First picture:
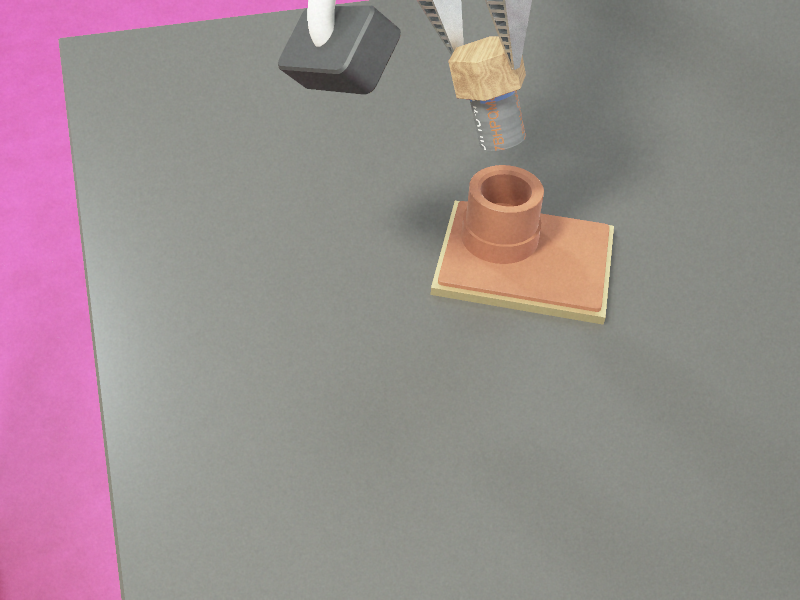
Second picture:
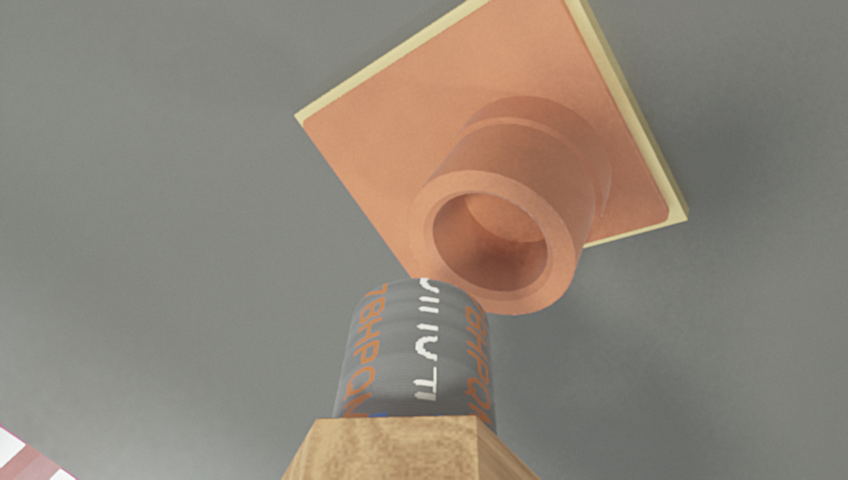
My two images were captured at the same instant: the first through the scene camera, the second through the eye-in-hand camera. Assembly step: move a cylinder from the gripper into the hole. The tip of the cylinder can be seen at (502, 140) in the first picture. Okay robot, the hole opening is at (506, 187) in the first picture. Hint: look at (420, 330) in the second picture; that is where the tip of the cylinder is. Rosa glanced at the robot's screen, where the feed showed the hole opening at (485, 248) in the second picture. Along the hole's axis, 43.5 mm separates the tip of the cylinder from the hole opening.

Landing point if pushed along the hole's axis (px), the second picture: (487, 217)
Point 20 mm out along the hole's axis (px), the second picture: (459, 295)
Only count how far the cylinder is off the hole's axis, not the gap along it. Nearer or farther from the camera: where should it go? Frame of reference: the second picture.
farther
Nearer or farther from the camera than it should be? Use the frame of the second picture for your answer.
nearer
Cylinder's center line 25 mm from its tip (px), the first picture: (494, 102)
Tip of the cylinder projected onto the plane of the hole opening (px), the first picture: (495, 194)
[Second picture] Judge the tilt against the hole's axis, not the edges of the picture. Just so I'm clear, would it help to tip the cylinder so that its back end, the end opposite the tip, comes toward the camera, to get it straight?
No
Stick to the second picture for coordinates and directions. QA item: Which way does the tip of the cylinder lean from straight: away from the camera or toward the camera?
The tip leans 9° away from the camera.
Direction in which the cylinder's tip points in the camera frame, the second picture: [0.04, -0.60, 0.80]
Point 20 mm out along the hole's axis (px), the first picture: (509, 163)
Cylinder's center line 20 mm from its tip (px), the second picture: (415, 409)
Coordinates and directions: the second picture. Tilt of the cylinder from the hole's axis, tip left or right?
Left
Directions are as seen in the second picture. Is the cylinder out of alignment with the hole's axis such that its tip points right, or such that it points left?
Left
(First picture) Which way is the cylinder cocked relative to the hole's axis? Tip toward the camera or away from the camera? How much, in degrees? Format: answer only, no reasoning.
13° toward
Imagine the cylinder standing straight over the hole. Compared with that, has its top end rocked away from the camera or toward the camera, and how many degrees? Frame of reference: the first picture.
Away from the camera, 13 degrees.
